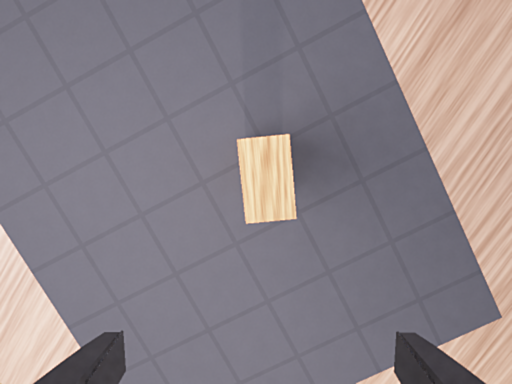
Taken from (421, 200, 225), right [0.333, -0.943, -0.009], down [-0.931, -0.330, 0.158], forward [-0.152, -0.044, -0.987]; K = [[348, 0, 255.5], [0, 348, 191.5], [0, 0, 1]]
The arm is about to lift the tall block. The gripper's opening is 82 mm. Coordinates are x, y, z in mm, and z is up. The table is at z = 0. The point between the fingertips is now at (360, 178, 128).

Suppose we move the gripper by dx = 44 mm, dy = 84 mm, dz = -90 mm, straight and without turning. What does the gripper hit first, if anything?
The tall block

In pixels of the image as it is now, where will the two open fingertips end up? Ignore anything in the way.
(60, 127) and (214, 127)

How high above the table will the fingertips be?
38 mm

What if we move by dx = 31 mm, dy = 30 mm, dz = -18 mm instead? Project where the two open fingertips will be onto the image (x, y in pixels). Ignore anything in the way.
(87, 212) and (329, 211)

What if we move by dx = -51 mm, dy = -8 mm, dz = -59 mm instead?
(157, 373) and (323, 373)
